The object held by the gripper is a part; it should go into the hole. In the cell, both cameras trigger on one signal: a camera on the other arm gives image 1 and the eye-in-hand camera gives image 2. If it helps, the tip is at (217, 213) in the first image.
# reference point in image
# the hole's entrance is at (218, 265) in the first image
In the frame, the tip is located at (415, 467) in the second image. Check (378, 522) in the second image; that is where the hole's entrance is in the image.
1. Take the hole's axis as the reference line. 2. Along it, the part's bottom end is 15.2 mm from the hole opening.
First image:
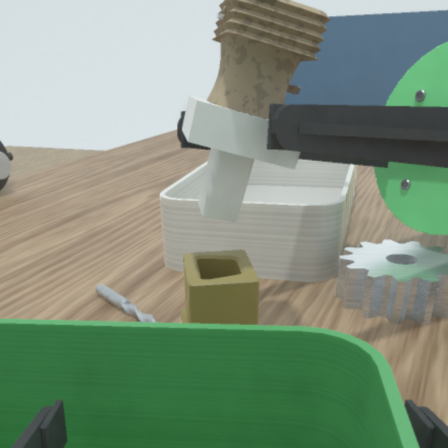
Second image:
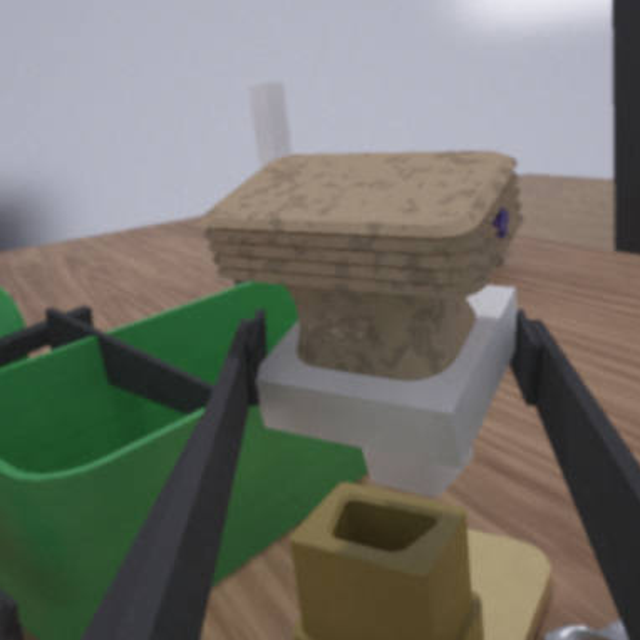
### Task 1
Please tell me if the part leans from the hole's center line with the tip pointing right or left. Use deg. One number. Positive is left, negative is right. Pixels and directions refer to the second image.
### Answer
-6
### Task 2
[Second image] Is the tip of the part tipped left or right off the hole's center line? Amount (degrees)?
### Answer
6° right
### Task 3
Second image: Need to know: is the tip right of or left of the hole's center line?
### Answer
Right
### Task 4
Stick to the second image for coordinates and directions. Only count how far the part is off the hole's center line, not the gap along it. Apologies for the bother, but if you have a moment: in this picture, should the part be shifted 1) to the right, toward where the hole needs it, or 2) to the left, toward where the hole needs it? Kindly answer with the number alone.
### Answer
2
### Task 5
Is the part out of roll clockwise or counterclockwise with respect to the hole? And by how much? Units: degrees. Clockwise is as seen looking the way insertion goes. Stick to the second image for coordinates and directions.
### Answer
0°
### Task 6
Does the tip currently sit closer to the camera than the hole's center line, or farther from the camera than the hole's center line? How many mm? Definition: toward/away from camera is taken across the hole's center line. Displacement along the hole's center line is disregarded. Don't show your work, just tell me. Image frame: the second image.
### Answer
5.4 mm closer
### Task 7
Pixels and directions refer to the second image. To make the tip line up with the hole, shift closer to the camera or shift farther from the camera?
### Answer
Farther
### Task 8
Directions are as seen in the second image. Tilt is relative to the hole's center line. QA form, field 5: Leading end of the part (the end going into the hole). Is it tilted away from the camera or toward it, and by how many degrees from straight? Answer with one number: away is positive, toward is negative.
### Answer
15°
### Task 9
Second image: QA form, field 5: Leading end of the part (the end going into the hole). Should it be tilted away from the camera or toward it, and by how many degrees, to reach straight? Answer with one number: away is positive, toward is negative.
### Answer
-15°
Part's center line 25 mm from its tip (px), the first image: (236, 137)
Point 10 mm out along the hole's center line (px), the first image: (218, 237)
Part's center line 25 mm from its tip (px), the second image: (393, 366)
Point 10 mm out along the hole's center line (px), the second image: (374, 479)
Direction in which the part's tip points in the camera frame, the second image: [0.21, 0.85, 0.48]
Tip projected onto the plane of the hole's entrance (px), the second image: (421, 535)
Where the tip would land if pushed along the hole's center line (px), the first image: (217, 255)
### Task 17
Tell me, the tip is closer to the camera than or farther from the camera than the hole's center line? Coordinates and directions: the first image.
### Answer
Farther
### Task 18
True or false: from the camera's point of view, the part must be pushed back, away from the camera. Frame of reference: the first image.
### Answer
False
